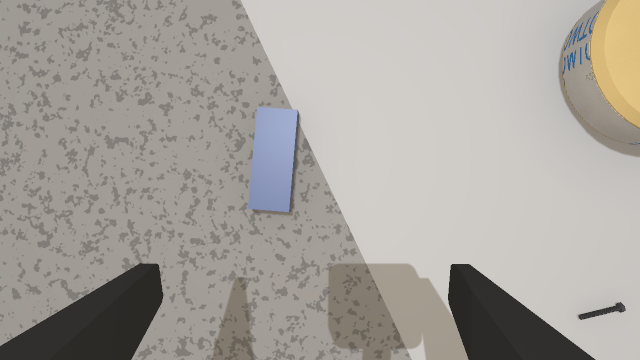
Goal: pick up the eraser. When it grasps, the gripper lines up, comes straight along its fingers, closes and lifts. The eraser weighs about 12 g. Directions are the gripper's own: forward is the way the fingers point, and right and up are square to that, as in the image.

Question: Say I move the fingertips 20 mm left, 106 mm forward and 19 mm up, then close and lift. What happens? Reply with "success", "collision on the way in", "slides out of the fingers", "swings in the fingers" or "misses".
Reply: success

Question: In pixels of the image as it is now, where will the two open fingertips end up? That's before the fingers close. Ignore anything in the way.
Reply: [194, 148] and [363, 147]

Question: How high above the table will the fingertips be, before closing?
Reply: 10 mm

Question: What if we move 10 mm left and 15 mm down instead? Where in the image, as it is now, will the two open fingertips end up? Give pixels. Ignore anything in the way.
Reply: [136, 321] and [413, 323]

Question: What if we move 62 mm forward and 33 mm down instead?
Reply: [219, 274] and [410, 275]

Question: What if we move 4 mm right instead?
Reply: [174, 280] and [463, 281]

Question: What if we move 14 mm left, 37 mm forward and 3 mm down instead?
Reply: [162, 238] and [389, 239]
